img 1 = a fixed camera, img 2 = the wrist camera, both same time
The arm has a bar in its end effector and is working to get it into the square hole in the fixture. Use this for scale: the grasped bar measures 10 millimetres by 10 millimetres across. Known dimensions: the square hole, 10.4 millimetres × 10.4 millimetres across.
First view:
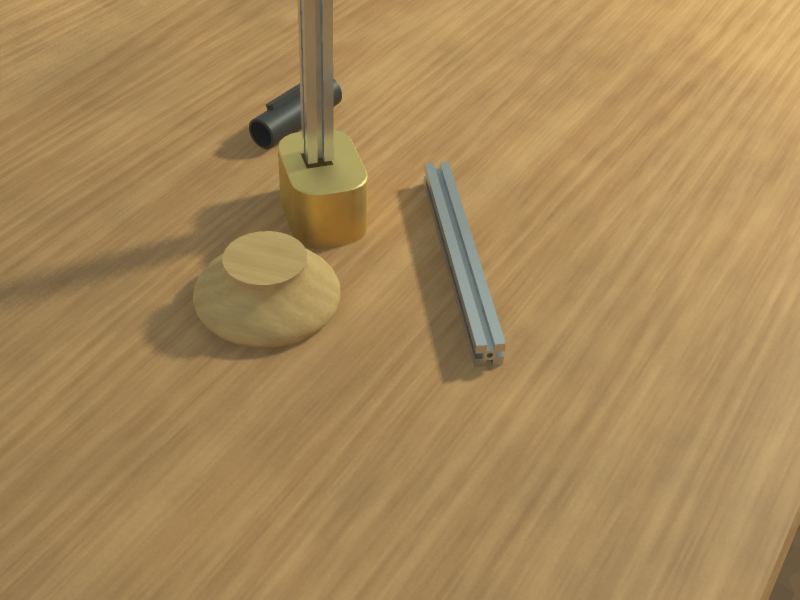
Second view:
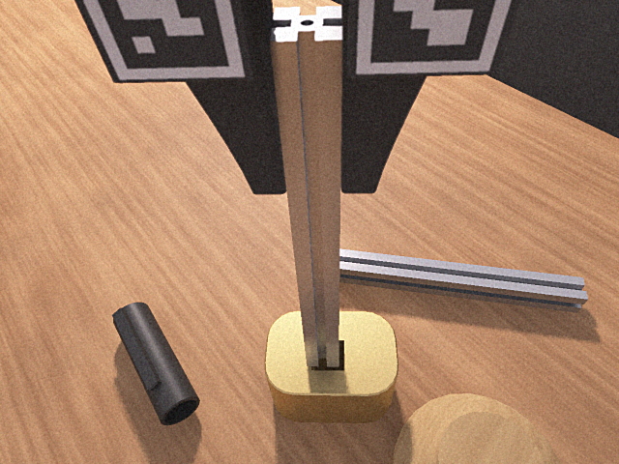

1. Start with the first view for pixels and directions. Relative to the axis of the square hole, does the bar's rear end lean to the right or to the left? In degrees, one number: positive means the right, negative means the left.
0
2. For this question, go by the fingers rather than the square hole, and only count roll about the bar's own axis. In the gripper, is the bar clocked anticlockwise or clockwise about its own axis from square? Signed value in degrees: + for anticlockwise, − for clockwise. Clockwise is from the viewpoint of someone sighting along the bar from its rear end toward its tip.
0
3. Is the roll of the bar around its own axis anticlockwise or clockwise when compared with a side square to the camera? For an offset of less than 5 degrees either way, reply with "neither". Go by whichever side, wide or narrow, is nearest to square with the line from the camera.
Anticlockwise
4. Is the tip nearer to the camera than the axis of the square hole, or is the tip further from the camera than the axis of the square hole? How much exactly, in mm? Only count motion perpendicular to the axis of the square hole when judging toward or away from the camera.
Further, 1.8 mm
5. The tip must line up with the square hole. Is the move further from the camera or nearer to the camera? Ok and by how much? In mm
Nearer, 1.8 mm
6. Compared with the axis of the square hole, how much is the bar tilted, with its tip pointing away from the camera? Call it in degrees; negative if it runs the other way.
0
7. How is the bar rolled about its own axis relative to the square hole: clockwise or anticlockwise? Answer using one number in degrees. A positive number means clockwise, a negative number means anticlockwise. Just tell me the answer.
0
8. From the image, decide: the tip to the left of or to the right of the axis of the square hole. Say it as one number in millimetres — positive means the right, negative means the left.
+0.4
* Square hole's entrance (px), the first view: (316, 159)
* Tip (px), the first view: (317, 154)
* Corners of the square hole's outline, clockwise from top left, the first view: (300, 153), (326, 149), (333, 164), (306, 168)
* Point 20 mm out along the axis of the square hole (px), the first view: (315, 113)
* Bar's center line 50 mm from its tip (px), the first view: (315, 35)
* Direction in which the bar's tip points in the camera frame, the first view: [-0.04, 0.74, 0.67]
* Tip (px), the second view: (322, 351)
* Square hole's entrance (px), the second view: (328, 355)
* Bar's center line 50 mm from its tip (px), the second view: (318, 257)
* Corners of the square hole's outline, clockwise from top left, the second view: (312, 340), (344, 340), (344, 370), (311, 370)
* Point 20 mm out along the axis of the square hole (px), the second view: (327, 324)
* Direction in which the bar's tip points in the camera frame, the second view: [0.04, 0.64, 0.77]
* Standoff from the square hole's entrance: 0.7 mm
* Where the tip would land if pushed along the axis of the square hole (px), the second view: (323, 352)
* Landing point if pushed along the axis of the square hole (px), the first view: (317, 156)
